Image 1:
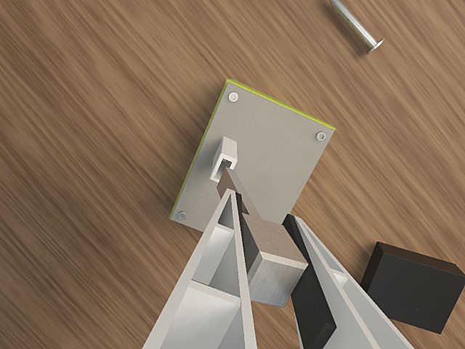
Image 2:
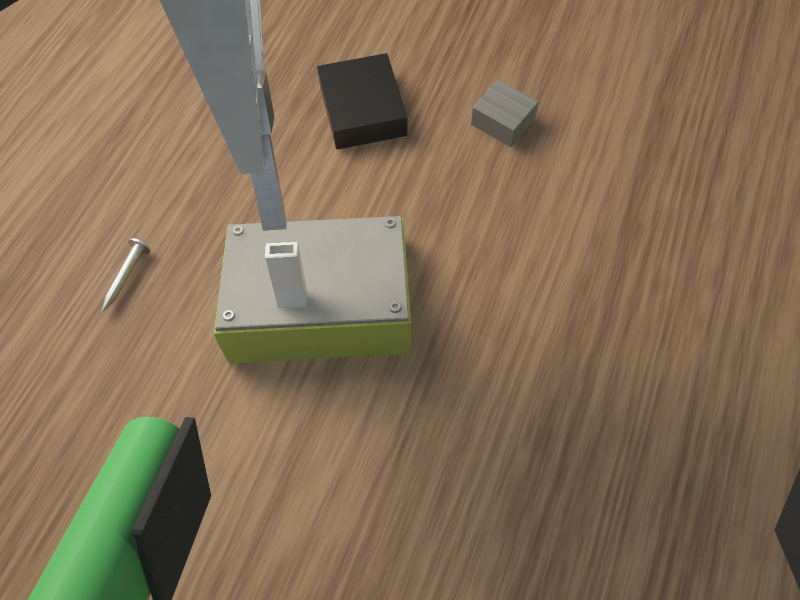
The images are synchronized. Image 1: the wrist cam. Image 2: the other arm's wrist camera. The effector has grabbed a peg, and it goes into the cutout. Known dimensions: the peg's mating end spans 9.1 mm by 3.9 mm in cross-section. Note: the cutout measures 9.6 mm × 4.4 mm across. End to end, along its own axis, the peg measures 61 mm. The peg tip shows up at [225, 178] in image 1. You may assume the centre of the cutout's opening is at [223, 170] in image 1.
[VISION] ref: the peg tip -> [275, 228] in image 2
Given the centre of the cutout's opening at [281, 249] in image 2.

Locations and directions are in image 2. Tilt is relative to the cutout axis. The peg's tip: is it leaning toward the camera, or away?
toward
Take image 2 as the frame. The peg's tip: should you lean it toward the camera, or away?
away
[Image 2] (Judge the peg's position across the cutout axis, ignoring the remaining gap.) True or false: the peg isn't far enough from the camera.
False
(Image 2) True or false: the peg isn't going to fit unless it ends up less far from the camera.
True
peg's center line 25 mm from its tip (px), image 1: [238, 207]
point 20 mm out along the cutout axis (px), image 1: [221, 187]
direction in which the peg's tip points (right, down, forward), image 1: [-0.20, -0.35, 0.92]
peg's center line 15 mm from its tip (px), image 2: [268, 195]
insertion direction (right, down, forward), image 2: [0.02, 0.61, 0.79]
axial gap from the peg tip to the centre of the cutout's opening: 11 mm
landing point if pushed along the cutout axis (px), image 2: [279, 247]
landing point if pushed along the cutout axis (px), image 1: [225, 169]
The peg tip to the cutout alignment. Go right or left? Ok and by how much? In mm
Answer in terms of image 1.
1 mm left
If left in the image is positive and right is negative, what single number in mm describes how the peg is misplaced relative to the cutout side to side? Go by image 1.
-1 mm
